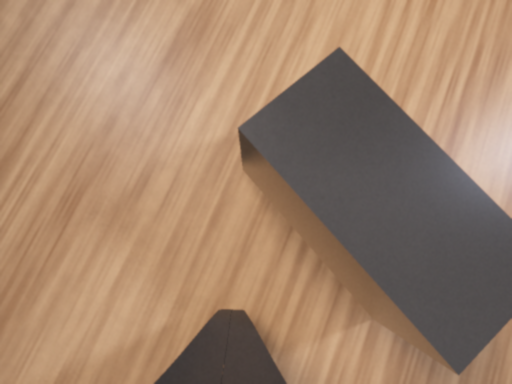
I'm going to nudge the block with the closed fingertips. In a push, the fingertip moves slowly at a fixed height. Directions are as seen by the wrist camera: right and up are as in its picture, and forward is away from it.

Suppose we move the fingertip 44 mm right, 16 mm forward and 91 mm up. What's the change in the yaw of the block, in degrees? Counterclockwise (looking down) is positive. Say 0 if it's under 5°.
-27
